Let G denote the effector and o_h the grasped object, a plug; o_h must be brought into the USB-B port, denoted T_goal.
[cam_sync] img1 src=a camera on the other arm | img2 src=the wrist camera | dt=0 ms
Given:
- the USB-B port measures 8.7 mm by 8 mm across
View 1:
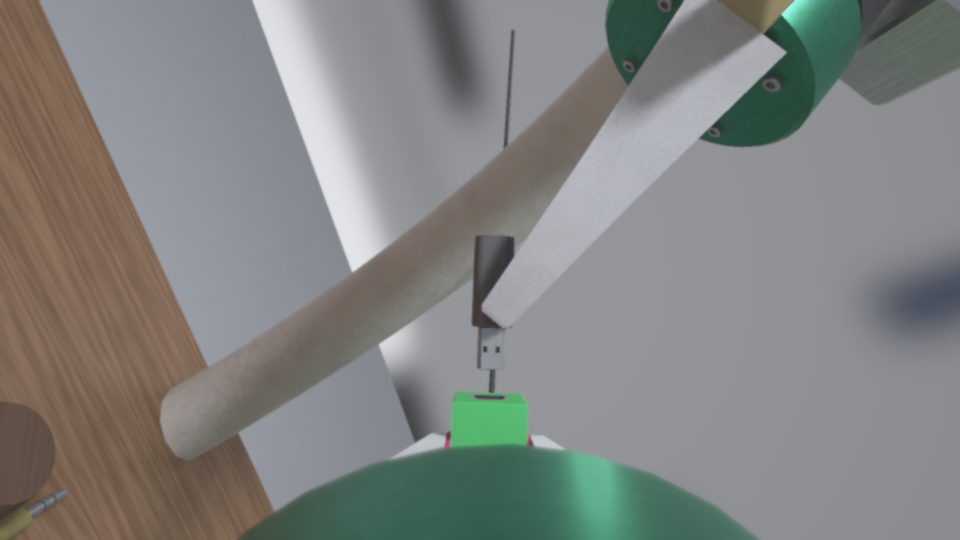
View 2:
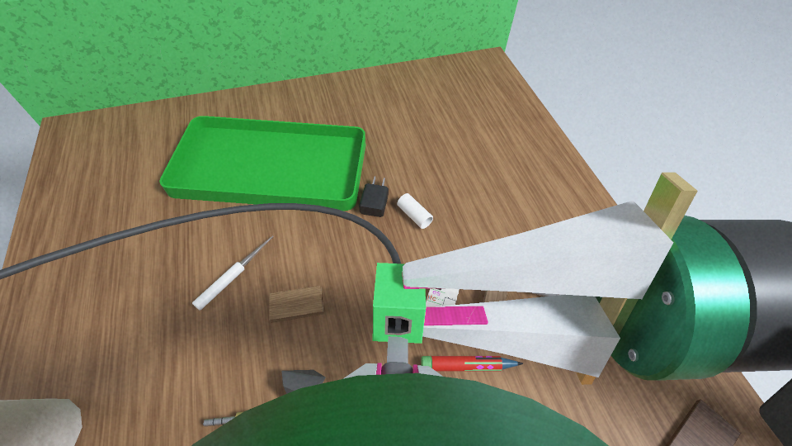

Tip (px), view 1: (490, 368)
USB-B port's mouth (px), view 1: (489, 397)
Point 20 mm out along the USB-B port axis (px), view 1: (491, 327)
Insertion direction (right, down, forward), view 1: [-0.03, 0.99, -0.10]
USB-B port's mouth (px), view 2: (398, 325)
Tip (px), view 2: (397, 343)
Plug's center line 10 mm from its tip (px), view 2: (397, 366)
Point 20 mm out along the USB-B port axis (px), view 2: (396, 371)
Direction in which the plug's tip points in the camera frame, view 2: [0.02, -0.59, 0.81]
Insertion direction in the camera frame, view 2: [0.02, -0.59, 0.81]
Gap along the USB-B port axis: 0.0082 m
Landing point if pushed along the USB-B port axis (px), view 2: (398, 325)
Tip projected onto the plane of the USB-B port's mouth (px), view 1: (489, 397)
